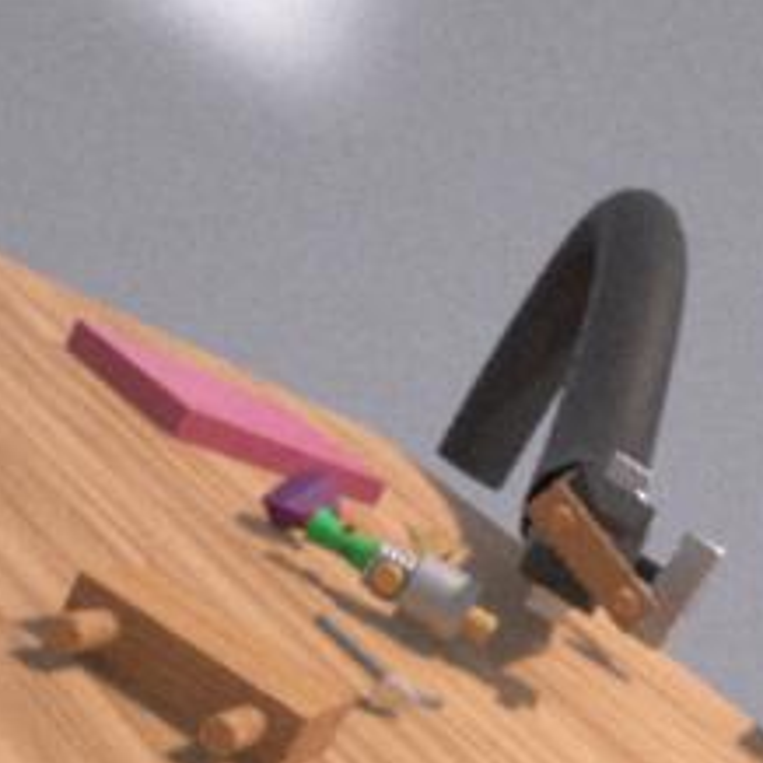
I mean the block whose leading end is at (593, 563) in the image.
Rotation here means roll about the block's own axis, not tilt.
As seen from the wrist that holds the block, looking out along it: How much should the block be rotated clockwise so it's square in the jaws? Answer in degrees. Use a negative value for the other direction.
19.5
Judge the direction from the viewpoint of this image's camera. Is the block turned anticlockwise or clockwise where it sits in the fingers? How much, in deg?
19.5° clockwise
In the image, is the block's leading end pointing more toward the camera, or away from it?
toward
